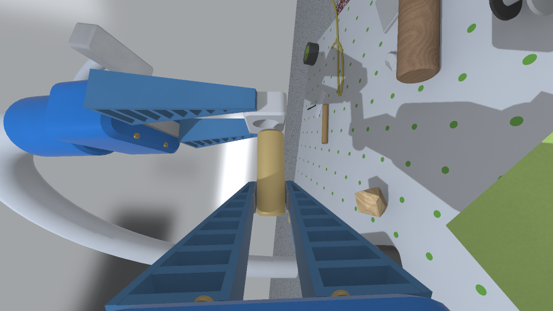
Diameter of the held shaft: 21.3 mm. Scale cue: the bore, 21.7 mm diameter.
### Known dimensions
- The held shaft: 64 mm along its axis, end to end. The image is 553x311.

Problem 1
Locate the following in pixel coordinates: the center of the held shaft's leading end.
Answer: (270, 132)

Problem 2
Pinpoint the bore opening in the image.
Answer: (266, 124)

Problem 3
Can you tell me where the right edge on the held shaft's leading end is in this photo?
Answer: (281, 132)

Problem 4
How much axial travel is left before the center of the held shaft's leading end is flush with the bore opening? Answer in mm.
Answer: 7.7 mm

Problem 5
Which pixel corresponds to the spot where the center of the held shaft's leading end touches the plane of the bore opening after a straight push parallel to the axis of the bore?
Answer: (270, 123)

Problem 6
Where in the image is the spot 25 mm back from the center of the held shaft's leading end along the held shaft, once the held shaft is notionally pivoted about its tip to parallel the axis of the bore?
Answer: (271, 163)

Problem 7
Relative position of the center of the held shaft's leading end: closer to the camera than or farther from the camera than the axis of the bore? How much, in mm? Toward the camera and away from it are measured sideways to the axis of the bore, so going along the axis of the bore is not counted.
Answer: Unclear from this view: somewhere between 11.0 mm closer and 0.0 mm. I'd look again from closer, or from another side.

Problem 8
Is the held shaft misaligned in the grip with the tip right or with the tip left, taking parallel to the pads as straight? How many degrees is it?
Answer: 1° right

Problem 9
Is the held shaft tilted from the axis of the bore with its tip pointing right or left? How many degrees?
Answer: 1° right

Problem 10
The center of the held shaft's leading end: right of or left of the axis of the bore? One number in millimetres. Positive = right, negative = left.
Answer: 3.7

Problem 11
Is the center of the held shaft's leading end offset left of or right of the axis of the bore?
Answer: Right
